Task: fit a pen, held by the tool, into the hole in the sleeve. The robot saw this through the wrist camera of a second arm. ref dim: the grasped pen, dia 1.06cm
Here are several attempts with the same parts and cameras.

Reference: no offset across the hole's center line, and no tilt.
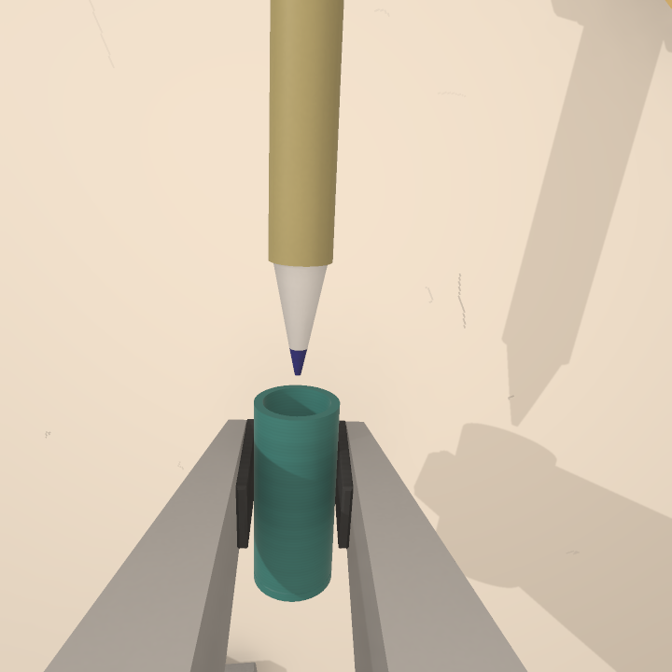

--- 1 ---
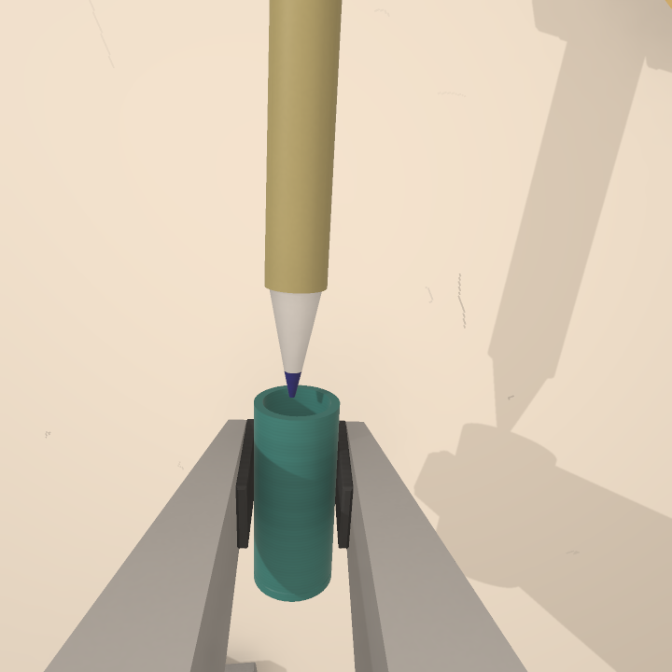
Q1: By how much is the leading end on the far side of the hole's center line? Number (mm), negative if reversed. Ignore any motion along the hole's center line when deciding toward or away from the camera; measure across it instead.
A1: +1.2
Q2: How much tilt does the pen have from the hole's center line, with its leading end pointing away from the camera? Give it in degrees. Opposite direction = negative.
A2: -0.5
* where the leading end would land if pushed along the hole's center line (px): [292, 398]
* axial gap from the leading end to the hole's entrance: 0.5 mm
